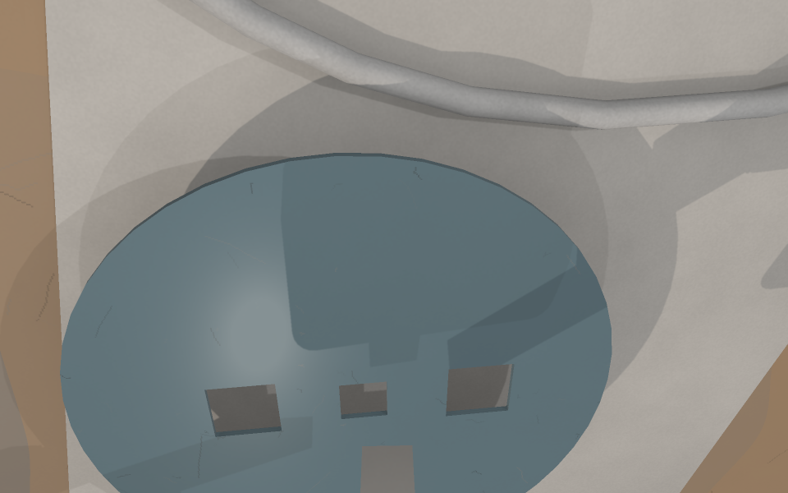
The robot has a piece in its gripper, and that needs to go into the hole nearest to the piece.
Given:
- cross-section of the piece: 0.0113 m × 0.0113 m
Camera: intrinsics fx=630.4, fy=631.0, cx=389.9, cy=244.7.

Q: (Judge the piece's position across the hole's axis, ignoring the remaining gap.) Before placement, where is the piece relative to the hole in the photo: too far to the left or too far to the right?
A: It's too far to the right.

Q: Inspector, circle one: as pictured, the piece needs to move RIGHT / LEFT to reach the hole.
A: Left

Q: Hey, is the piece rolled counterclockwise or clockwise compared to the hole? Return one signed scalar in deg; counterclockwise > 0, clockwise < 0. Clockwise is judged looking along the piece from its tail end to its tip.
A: 0

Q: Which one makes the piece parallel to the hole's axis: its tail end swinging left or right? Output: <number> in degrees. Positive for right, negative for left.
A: 5

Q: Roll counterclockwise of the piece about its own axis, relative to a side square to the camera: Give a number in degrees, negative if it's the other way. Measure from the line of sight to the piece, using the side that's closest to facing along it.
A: 1

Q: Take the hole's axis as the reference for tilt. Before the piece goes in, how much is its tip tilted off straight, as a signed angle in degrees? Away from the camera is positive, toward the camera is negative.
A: +5°

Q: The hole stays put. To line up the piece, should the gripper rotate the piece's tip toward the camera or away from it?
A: Rotate the tip 5° toward the camera.

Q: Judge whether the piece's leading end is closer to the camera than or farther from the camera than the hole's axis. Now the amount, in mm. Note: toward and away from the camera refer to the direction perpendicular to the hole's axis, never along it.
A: closer, 0.1 mm

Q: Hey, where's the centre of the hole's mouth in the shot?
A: (363, 400)

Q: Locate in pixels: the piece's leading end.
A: (387, 463)

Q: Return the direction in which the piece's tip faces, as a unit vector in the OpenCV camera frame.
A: [-0.01, -0.47, 0.88]

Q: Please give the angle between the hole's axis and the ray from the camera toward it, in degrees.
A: 47°

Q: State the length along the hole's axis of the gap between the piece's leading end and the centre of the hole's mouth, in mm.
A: 20.2 mm

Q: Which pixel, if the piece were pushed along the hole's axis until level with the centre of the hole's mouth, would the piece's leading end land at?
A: (379, 398)

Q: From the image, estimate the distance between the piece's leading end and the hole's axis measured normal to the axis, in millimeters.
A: 4.0 mm
